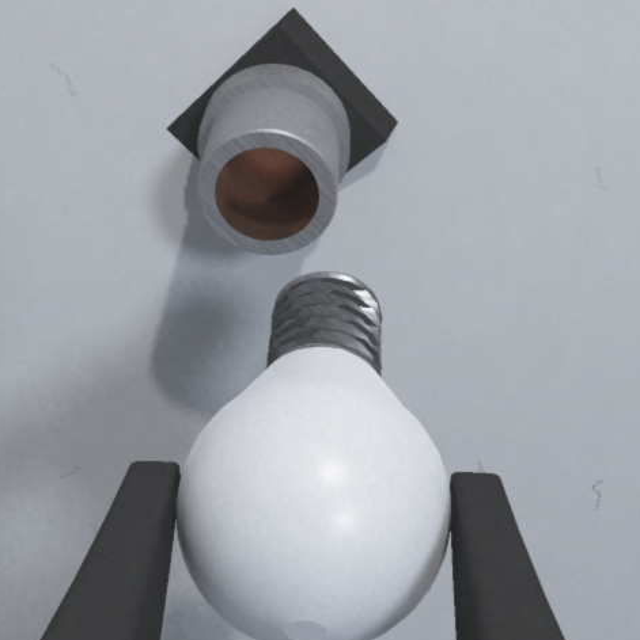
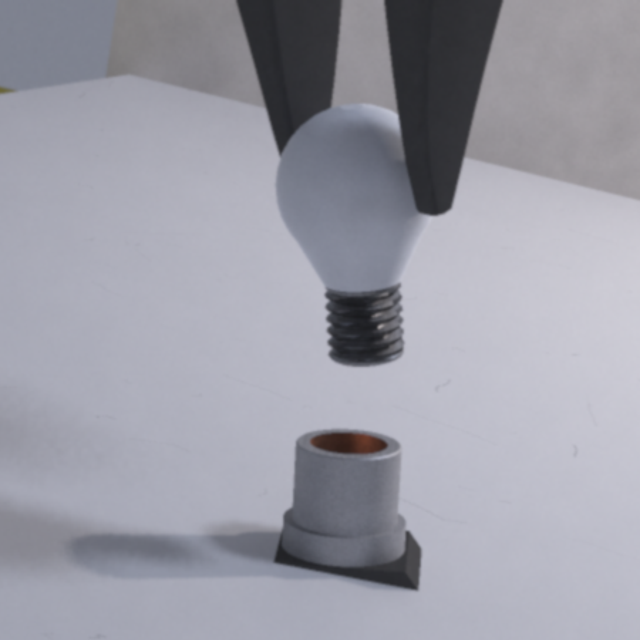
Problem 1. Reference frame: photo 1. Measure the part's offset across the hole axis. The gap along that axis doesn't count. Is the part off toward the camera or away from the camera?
away from the camera
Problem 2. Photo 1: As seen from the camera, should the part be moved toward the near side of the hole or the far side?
near
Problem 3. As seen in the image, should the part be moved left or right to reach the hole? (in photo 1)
Left
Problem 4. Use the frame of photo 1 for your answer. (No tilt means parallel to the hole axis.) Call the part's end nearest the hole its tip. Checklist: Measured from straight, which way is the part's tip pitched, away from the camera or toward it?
The tip is pitched 7.9° toward the camera.
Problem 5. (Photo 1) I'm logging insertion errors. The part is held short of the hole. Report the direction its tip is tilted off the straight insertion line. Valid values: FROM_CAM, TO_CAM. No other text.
TO_CAM
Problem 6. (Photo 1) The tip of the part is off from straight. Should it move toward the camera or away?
away
